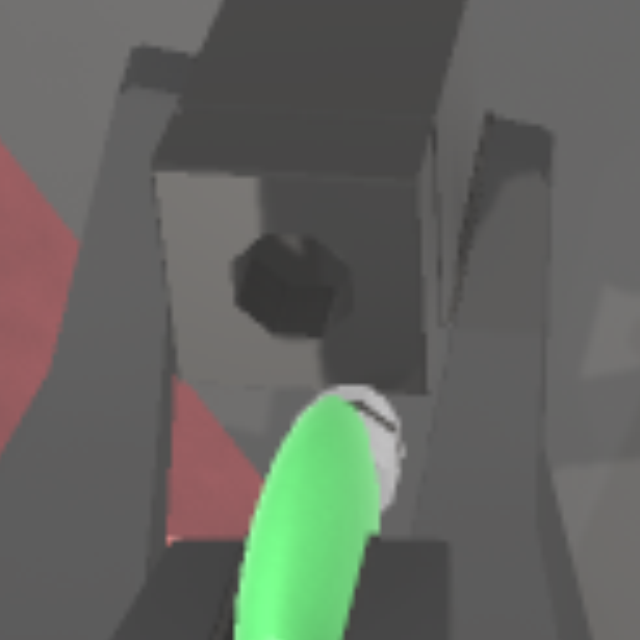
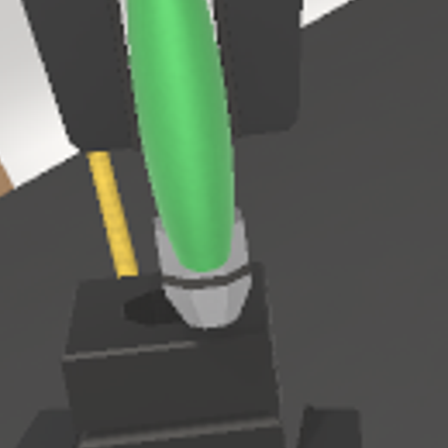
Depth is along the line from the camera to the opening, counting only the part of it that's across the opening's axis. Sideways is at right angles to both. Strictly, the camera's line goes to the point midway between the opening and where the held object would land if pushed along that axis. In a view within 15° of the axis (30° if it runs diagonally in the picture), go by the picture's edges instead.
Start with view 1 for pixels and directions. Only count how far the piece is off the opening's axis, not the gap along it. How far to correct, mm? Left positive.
7.7 mm
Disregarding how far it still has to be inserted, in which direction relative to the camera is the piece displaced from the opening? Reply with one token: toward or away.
away
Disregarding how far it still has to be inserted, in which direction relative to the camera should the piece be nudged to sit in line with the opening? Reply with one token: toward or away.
toward
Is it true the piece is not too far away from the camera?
No
